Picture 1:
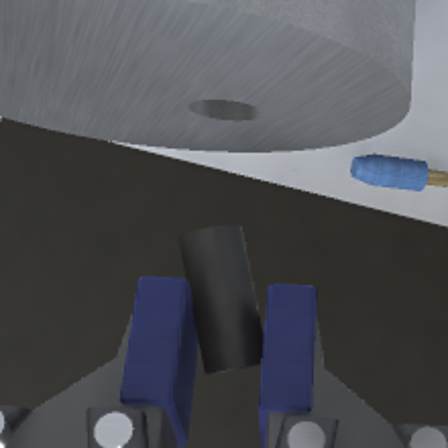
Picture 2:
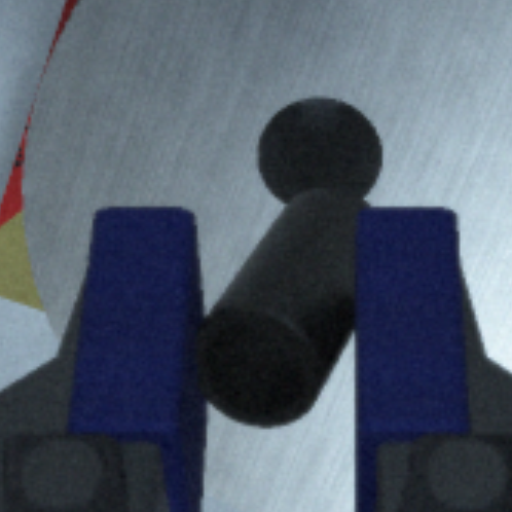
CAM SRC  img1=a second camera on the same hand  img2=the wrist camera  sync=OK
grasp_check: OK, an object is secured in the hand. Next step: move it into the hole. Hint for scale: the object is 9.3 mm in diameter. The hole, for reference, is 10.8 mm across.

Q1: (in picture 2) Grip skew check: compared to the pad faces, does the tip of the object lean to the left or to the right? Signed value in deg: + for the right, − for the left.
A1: +15
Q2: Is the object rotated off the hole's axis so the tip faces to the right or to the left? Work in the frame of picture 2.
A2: right
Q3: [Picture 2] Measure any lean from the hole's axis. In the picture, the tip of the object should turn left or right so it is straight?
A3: left
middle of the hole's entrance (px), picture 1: (225, 110)
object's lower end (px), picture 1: (209, 232)
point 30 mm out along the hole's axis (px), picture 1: (213, 317)
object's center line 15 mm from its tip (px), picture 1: (230, 334)
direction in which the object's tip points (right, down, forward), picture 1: [-0.20, -0.98, 0.03]
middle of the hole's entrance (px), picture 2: (319, 156)
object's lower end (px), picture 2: (333, 243)
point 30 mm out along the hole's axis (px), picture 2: (314, 315)
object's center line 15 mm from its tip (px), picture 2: (276, 334)
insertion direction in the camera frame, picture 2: [0.00, -0.41, 0.91]
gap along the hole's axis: 17.9 mm
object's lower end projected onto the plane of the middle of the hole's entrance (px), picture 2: (334, 156)
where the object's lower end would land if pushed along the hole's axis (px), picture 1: (217, 110)
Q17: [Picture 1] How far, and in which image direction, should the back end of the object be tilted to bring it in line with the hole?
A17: 15° to the left
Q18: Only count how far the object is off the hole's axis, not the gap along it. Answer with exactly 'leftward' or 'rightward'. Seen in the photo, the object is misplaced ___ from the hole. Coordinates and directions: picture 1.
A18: leftward
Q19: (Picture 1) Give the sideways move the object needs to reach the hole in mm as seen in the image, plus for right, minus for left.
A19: +1.2 mm
